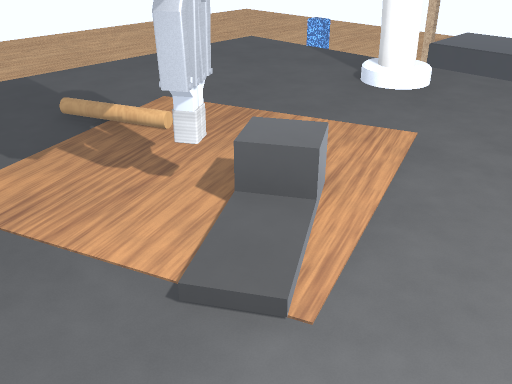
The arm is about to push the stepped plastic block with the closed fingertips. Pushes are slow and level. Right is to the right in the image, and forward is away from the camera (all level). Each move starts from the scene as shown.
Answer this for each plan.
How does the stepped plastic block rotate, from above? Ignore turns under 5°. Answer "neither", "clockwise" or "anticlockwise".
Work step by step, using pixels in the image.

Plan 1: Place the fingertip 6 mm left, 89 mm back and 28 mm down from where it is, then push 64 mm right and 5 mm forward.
Center of mass: (275, 186)
Path: (167, 232) to (270, 228)
Looking along the push, its line passes 41 mm right of the center of mass.
Pushing on the right turns it counterclockwise.
Answer: anticlockwise

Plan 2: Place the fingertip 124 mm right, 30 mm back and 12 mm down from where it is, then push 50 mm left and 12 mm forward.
Center of mass: (275, 186)
Path: (362, 170) to (290, 163)
Looking along the push, its line passes 27 mm right of the center of mass.
Pushing on the right turns it counterclockwise.
Answer: anticlockwise
